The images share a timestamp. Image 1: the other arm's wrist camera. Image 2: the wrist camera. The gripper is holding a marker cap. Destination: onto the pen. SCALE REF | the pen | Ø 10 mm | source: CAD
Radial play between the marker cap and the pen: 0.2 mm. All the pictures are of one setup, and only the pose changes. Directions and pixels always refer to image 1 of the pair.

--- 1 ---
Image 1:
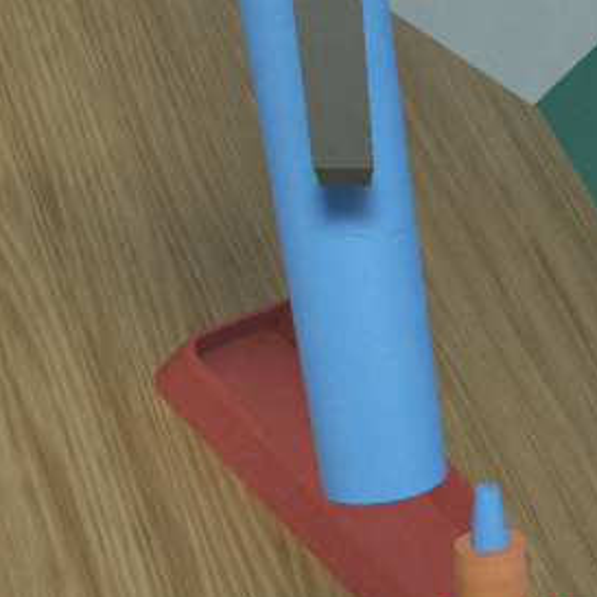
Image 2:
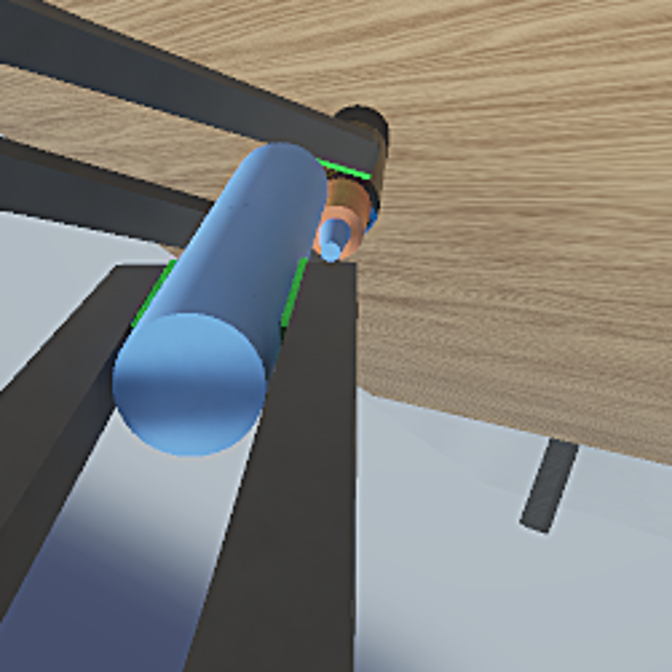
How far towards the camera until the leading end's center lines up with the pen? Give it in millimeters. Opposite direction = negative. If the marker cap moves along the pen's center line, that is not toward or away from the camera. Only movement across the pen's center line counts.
-7.3
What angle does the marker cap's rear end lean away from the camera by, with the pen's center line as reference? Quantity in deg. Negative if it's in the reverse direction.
0
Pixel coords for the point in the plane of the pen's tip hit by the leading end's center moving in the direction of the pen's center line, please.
[390, 521]

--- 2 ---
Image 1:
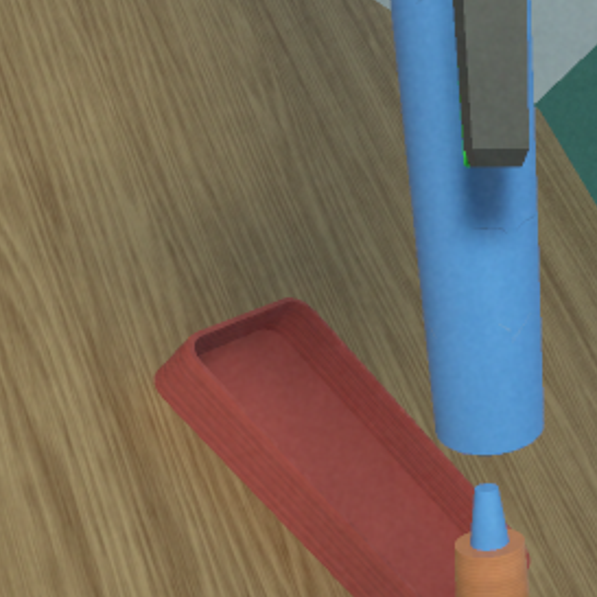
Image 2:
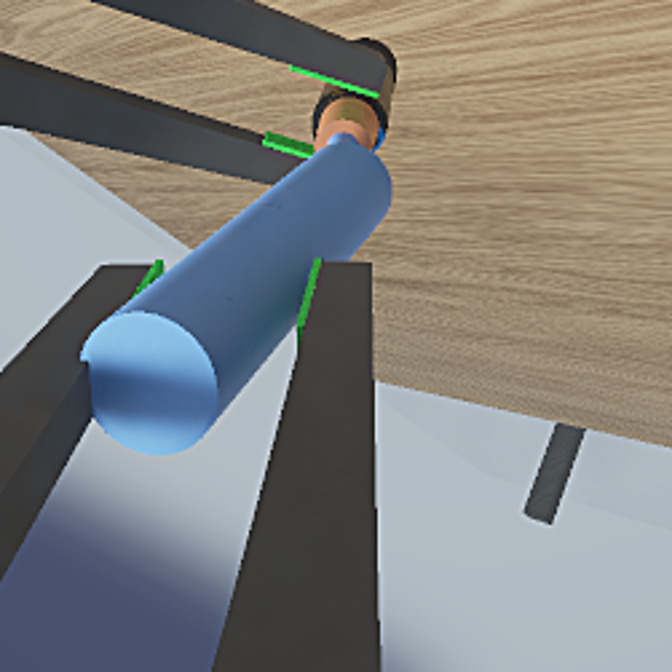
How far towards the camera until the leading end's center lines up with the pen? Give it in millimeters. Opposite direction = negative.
2.1
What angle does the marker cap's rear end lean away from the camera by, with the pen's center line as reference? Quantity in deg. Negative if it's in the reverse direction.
-13
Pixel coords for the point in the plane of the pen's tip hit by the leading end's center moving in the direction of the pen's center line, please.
[493, 481]

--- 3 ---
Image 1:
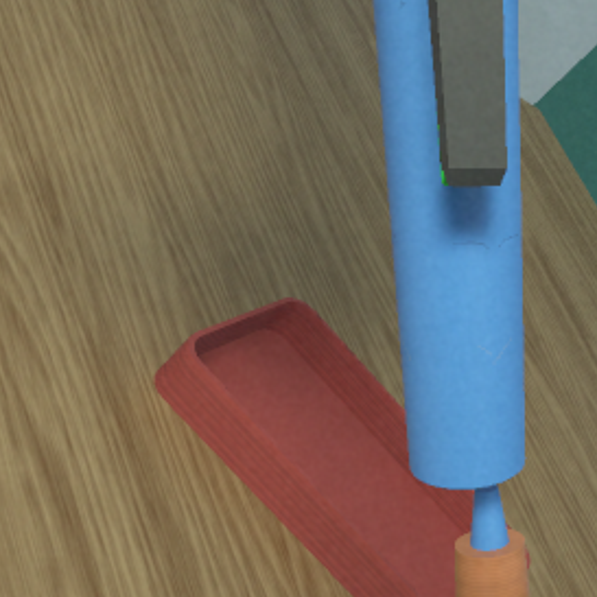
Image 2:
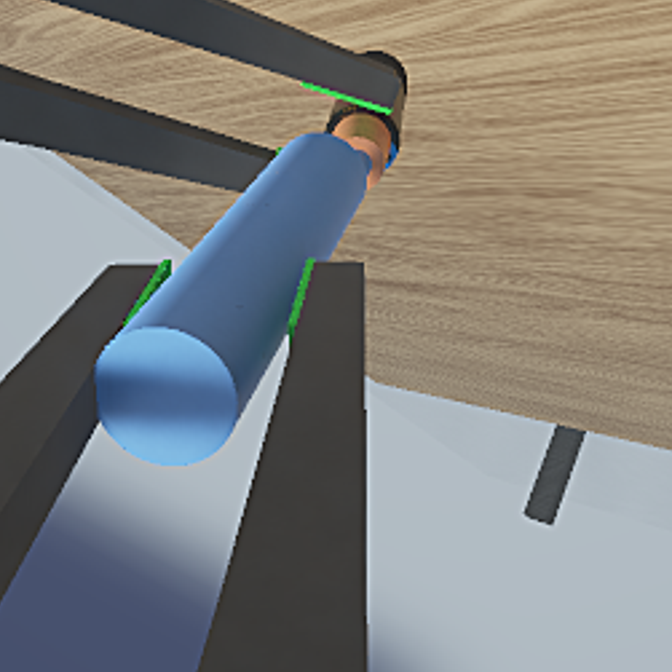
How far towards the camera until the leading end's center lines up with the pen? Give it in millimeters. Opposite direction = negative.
-4.3
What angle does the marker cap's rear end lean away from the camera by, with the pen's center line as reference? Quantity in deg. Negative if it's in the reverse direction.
-8
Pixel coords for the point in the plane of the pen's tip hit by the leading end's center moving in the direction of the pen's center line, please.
[471, 502]

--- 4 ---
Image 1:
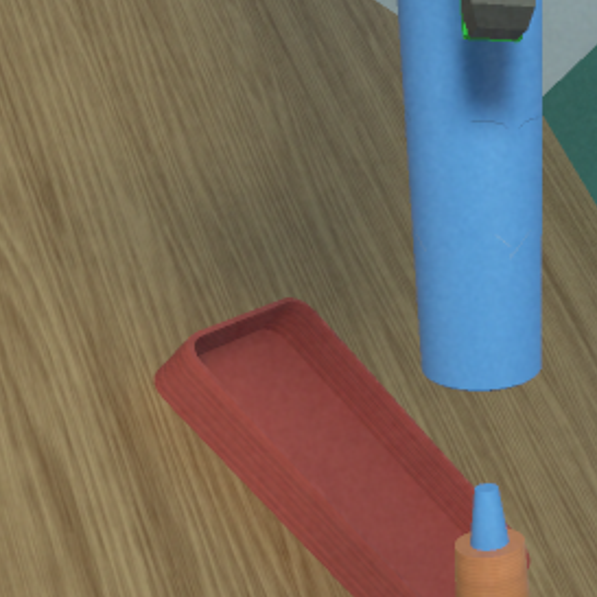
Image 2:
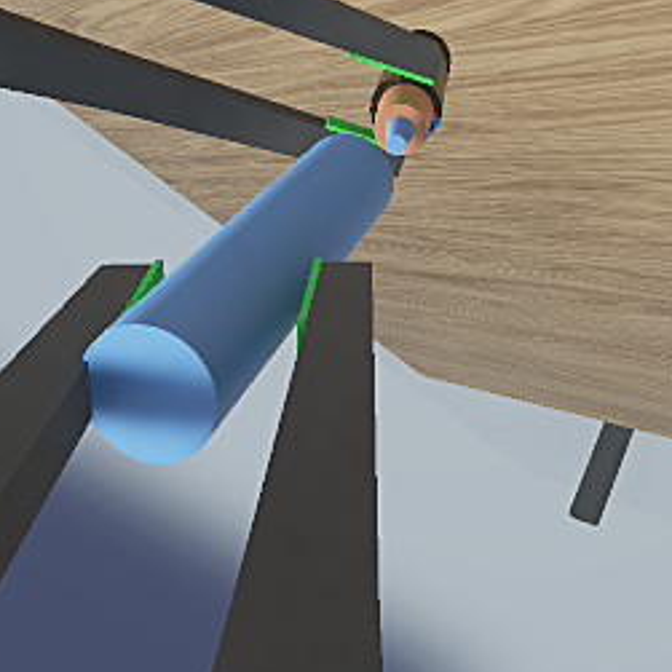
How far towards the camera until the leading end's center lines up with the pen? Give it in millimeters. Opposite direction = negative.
-5.3
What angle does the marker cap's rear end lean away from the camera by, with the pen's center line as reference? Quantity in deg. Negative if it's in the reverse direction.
-10
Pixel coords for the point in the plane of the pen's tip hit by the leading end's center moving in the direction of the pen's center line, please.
[490, 503]
